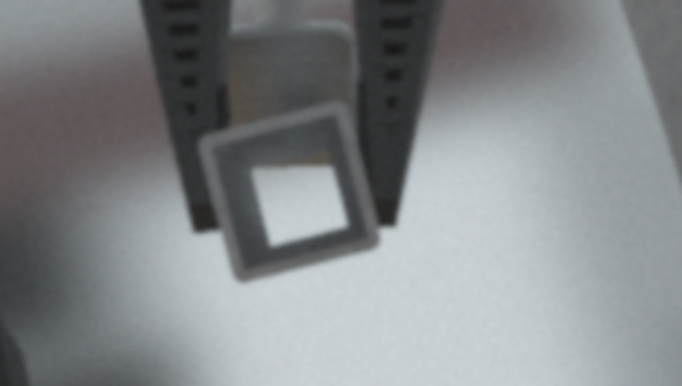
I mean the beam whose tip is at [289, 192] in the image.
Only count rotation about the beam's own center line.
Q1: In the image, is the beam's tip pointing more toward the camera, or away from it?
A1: Toward
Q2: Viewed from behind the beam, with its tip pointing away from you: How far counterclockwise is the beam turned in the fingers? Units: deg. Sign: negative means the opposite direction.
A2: -13
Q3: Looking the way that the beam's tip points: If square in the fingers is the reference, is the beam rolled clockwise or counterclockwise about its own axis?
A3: Clockwise
